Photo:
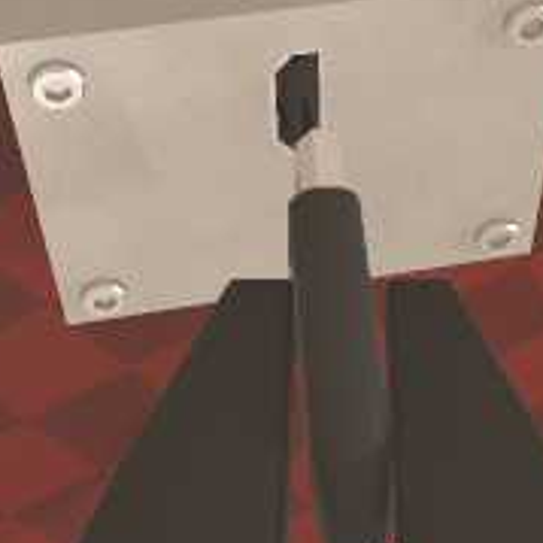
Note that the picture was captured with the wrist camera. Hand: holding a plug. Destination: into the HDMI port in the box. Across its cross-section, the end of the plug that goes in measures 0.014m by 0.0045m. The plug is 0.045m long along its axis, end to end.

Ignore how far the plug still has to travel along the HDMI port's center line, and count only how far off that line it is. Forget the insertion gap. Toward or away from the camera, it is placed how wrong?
Too far away from the camera

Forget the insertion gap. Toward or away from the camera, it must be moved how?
Toward the camera

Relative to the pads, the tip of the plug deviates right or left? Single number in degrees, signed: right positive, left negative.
-6

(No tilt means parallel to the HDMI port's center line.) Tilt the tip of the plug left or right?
Left

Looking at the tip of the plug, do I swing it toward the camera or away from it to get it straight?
Away
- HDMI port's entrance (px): [297, 104]
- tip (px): [315, 170]
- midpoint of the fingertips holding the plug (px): [340, 301]
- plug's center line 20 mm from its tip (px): [332, 321]
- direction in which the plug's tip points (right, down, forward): [-0.11, -0.85, 0.52]
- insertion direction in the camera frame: [-0.22, -0.78, 0.58]
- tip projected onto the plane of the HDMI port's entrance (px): [299, 112]
